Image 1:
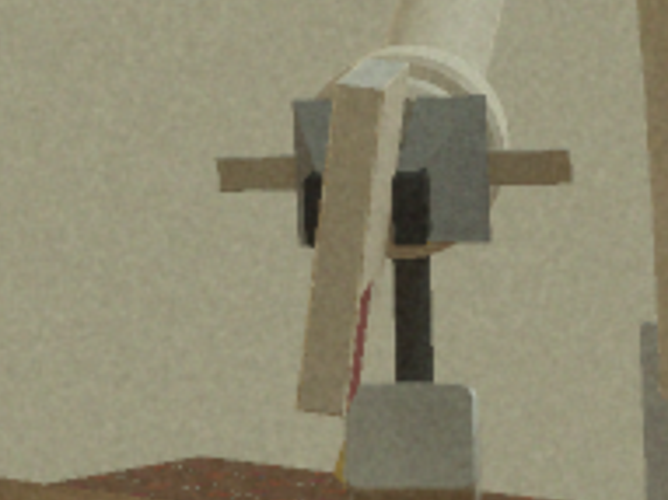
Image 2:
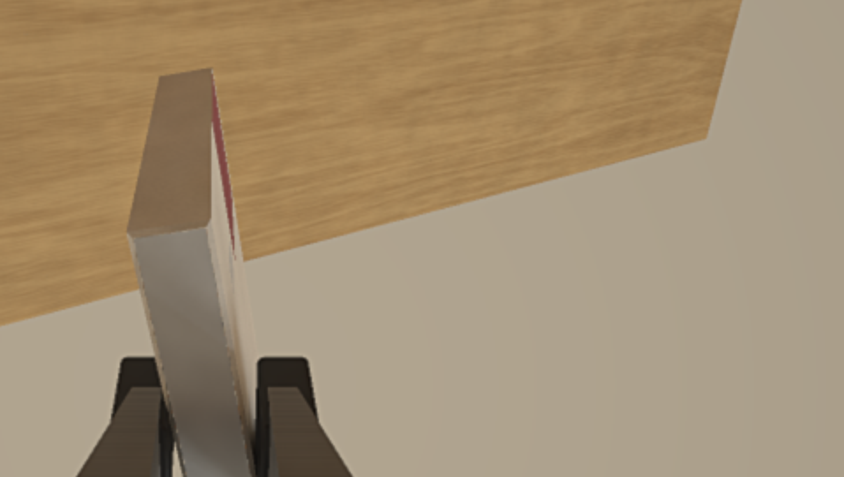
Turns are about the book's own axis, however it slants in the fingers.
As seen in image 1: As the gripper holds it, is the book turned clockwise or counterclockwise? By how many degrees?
Clockwise, 9 degrees
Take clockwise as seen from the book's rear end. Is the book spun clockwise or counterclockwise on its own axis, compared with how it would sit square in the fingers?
Counterclockwise
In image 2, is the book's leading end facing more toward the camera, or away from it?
Away
